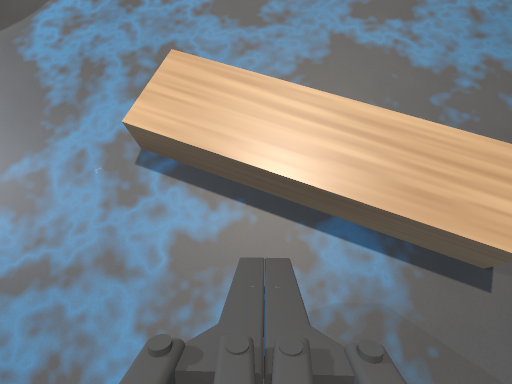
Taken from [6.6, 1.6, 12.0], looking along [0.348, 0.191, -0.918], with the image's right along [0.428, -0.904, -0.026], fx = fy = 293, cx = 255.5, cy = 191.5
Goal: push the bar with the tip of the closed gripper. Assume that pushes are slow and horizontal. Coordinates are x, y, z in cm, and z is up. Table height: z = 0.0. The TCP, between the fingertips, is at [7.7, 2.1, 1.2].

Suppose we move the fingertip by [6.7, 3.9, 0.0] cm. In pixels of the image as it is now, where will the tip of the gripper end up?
[247, 107]

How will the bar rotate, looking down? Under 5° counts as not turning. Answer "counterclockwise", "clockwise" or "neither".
clockwise
